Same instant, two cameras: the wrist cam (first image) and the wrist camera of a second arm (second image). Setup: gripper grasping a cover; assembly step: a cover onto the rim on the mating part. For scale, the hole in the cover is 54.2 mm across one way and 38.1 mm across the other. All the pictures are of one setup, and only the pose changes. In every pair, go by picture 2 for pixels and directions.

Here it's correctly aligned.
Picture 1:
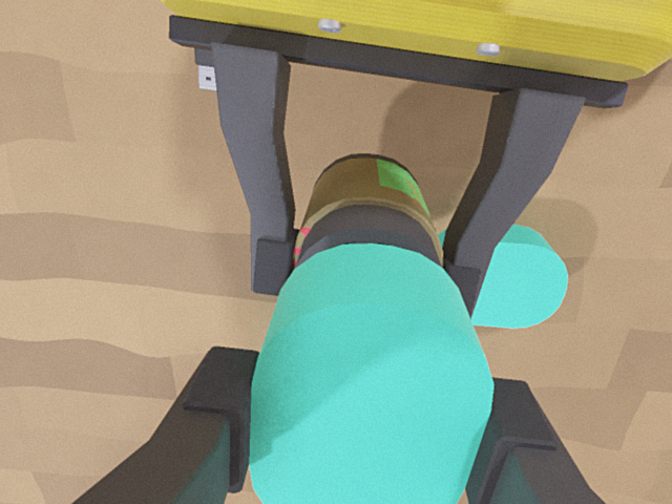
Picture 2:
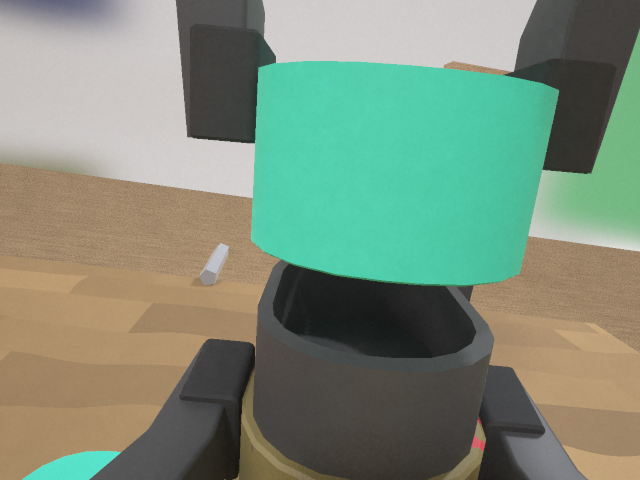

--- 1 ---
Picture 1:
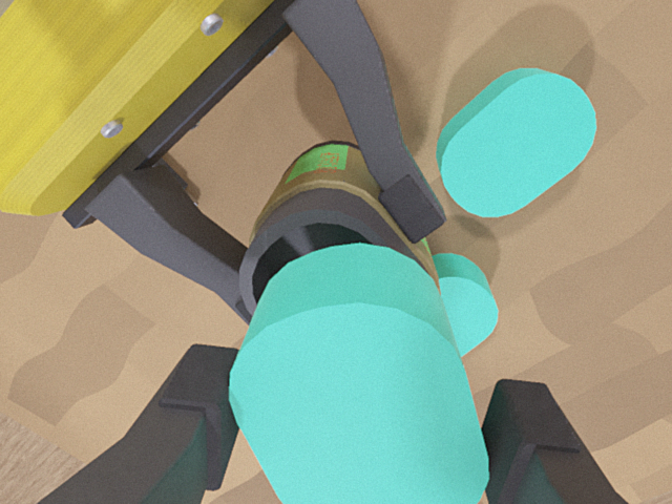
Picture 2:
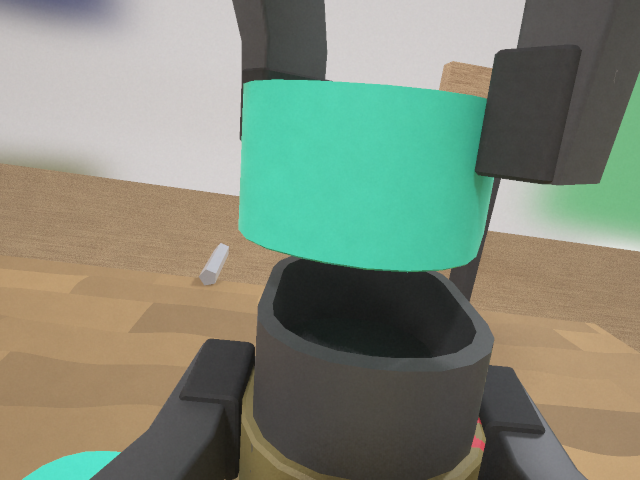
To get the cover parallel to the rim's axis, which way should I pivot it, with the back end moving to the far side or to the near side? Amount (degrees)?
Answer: 0.0°
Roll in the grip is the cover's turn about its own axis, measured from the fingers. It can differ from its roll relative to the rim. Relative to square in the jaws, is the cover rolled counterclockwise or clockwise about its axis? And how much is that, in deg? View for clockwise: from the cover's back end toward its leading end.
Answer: 24.2° counterclockwise
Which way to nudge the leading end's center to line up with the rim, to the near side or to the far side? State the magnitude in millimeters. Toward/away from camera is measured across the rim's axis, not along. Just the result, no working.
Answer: 7.6 mm to the near side
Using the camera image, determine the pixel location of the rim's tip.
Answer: (367, 292)

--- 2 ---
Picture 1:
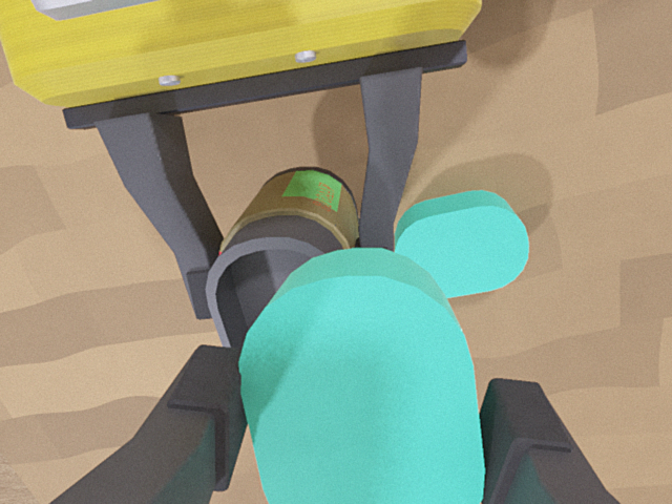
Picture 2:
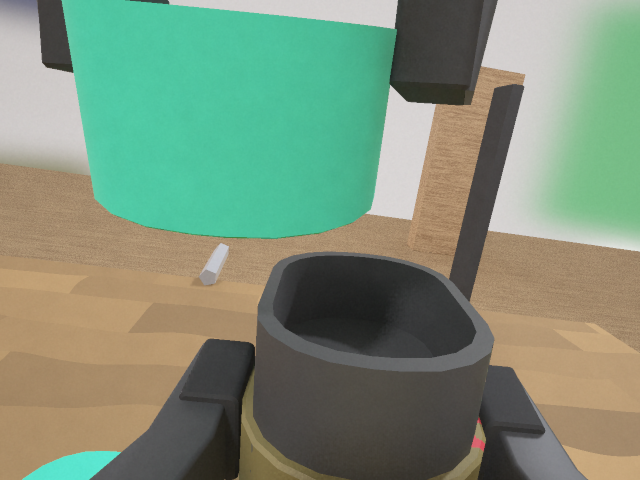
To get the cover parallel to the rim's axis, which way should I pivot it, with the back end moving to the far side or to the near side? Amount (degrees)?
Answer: 11.7° to the far side
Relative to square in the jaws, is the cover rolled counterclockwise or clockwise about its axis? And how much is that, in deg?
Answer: 15.8° counterclockwise
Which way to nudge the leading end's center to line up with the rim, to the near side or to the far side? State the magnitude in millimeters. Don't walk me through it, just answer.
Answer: 1.4 mm to the near side
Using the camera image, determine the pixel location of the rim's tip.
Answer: (367, 292)

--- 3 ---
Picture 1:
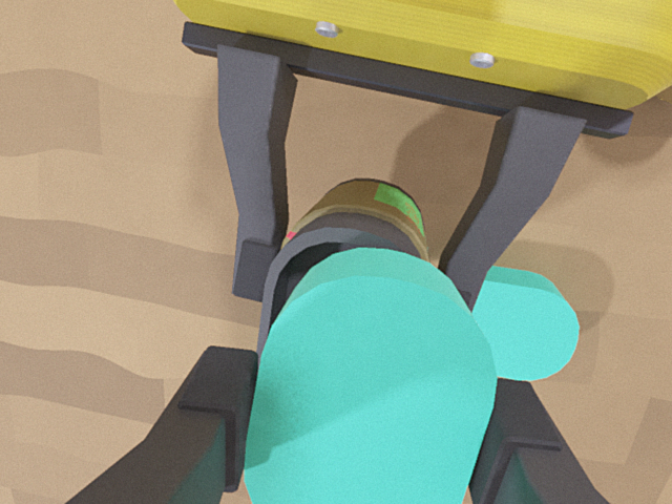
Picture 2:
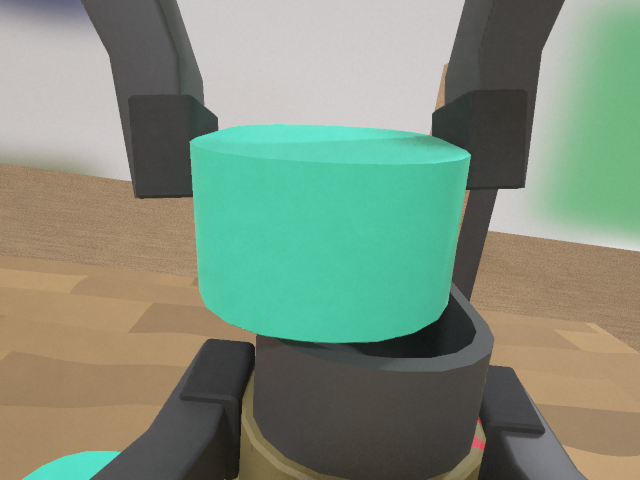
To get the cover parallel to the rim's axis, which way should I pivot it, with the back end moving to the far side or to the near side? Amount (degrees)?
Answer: 5.1° to the far side
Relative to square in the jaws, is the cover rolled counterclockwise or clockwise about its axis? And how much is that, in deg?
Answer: 5.1° clockwise
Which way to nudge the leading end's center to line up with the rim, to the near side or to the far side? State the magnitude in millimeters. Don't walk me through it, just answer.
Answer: 3.2 mm to the near side
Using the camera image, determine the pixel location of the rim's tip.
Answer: (367, 292)

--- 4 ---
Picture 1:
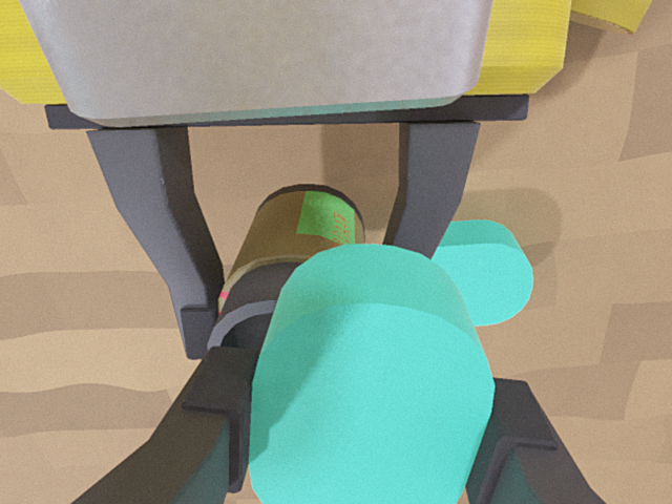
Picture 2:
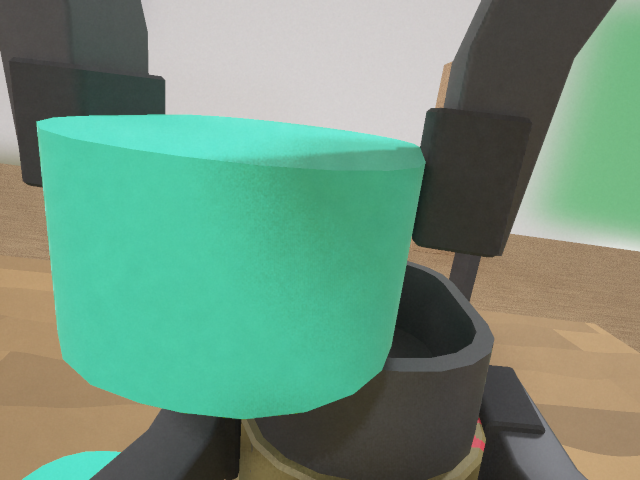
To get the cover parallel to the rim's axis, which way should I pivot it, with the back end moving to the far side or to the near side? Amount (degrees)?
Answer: 3.9° to the far side
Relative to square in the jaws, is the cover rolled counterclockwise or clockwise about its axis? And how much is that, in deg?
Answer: 0.7° clockwise
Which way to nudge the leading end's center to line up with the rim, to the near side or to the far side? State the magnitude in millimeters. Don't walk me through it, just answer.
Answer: 12.9 mm to the far side
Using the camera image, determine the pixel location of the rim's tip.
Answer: (367, 292)

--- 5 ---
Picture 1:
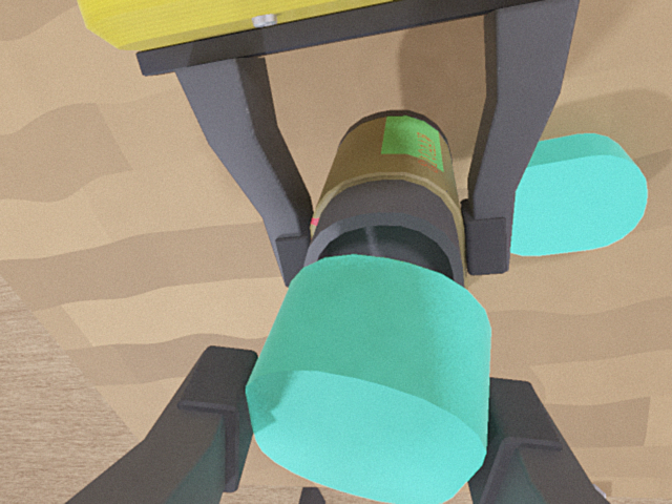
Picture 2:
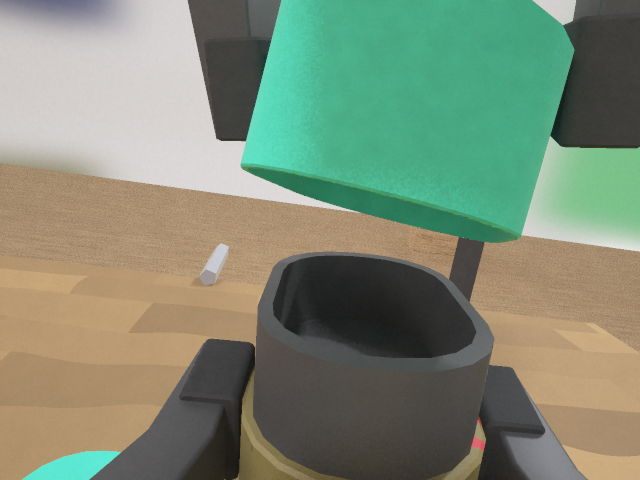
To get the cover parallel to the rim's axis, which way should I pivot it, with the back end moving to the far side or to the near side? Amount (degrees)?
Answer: 12.8° to the near side
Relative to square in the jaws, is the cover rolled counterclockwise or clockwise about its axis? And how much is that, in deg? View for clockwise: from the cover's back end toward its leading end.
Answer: 2.1° counterclockwise
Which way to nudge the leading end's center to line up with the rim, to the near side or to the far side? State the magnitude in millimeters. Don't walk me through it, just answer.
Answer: 2.7 mm to the far side
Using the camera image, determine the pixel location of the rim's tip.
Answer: (367, 292)
